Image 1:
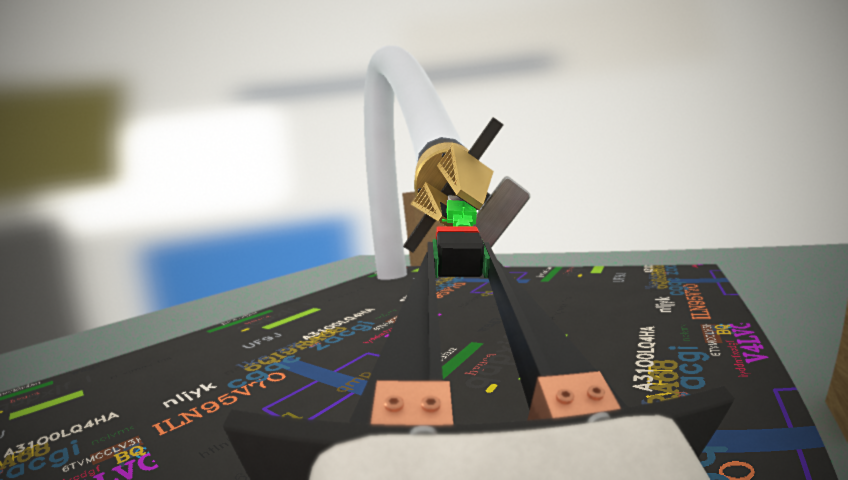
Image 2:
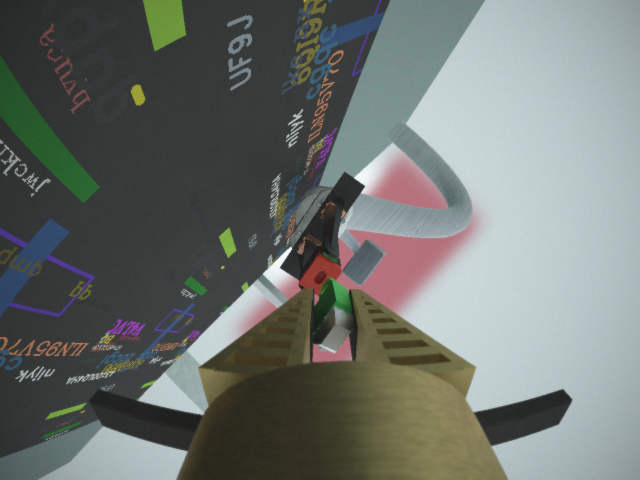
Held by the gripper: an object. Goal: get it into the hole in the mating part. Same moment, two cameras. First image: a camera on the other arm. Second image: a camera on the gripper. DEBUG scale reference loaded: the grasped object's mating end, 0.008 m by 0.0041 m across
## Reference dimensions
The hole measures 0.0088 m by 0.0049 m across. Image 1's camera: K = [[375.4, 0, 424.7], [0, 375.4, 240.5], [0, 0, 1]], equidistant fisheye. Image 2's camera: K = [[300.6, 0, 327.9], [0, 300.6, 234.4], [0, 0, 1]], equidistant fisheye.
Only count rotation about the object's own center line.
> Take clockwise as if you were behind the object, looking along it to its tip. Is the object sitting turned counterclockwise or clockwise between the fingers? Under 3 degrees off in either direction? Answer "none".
Clockwise

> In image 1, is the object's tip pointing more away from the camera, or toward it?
Toward
